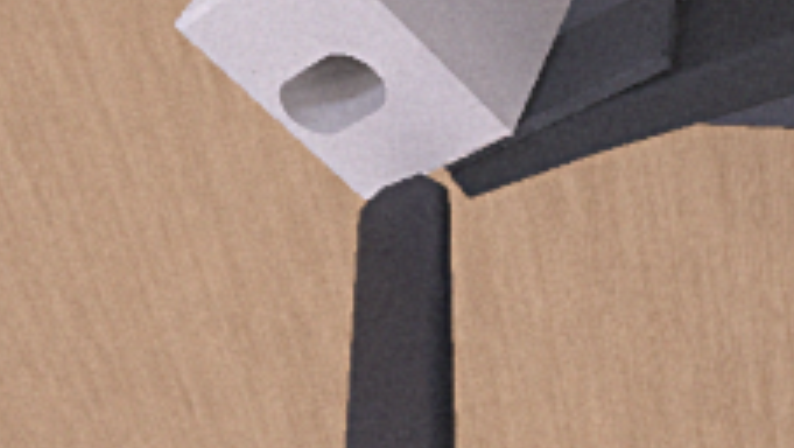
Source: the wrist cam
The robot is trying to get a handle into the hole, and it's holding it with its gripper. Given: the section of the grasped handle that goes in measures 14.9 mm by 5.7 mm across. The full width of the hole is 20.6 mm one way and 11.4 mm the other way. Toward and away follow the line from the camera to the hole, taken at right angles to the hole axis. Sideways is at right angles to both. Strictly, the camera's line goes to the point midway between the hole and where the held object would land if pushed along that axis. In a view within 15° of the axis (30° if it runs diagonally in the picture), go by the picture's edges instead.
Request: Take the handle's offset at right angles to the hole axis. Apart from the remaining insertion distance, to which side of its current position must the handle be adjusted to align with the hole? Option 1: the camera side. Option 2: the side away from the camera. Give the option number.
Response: 1
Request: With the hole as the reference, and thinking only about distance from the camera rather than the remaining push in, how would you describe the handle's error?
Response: Further from the camera than the target
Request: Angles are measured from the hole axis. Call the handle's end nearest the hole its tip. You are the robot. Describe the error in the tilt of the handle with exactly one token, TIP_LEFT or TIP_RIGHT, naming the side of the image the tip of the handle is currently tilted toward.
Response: TIP_LEFT
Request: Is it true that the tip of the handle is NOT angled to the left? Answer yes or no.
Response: no
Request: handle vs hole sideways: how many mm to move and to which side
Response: 16.2 mm, left
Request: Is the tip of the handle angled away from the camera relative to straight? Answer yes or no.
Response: yes
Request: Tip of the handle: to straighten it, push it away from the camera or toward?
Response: Toward
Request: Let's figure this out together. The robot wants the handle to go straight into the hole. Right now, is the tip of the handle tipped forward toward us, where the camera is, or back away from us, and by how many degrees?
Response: Back away from us, 15 degrees.
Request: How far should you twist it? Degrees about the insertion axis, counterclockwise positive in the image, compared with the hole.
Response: +18
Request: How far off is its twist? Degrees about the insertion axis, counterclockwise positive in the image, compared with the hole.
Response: -18
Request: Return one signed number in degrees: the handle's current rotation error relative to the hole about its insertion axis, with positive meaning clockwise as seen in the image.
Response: 18
